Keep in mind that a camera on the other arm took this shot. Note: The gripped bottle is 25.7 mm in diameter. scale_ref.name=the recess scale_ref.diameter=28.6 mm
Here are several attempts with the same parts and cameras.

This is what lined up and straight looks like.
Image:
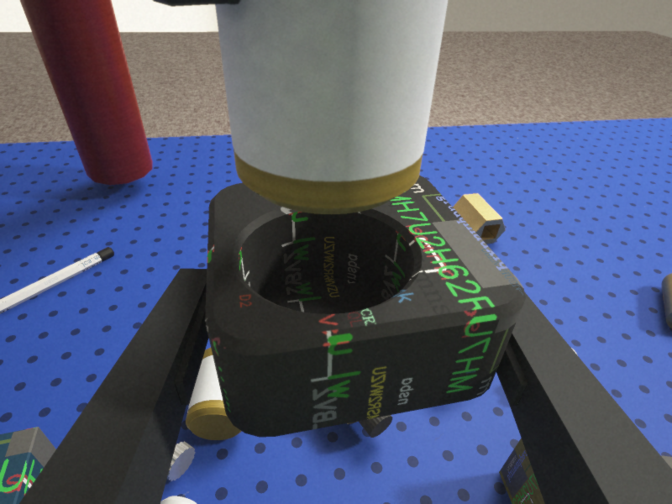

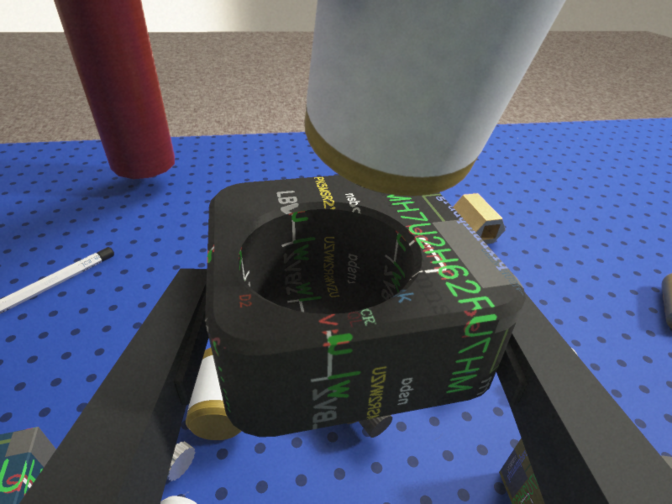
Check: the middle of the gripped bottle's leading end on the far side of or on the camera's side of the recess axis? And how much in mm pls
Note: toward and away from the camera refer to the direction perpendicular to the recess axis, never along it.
6.7 mm to the far side

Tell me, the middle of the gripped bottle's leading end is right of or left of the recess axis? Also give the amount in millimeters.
8.4 mm right

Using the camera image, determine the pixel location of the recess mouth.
[326, 247]

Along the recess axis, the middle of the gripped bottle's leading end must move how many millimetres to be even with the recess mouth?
15.4 mm

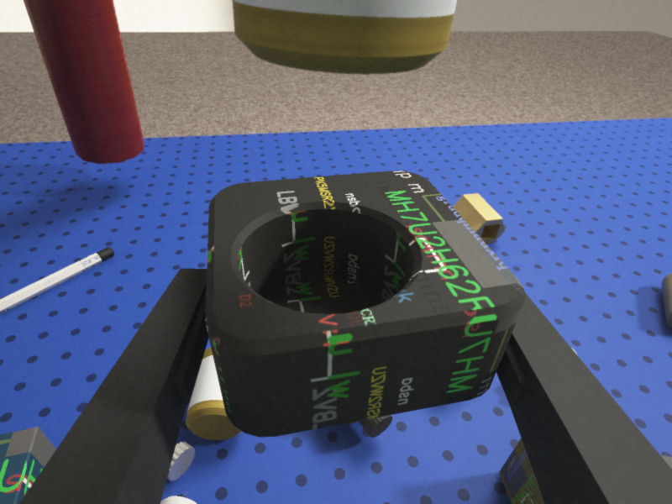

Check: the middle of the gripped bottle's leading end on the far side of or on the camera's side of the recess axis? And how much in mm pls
2.0 mm to the far side

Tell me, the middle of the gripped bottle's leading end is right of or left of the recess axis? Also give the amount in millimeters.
1.2 mm right

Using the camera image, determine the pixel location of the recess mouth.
[326, 247]

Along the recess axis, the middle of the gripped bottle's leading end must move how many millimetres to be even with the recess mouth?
28.4 mm

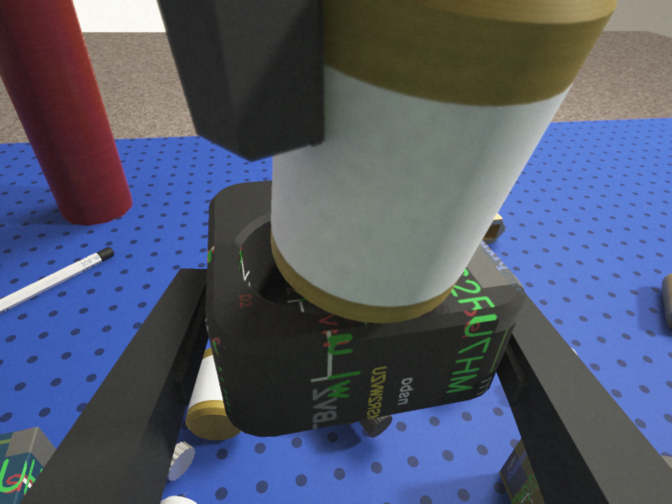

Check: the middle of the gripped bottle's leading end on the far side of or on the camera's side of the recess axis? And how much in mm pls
7.9 mm to the camera's side

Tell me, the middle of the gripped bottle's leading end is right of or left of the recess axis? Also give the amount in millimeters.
5.5 mm right

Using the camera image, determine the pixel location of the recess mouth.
[326, 247]

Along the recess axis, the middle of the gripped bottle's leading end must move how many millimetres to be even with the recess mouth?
5.1 mm
